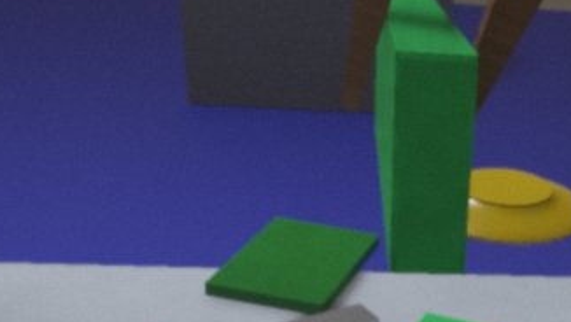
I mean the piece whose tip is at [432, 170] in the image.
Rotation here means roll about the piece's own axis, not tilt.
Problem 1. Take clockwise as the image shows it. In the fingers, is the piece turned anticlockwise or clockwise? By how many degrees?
anticlockwise, 17°

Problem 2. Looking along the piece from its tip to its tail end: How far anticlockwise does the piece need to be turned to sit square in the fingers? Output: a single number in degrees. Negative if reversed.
-17

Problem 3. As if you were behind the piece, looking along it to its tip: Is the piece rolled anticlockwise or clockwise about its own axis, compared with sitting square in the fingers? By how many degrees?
clockwise, 17°

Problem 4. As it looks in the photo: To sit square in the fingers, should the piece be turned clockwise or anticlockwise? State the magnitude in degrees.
clockwise, 17°
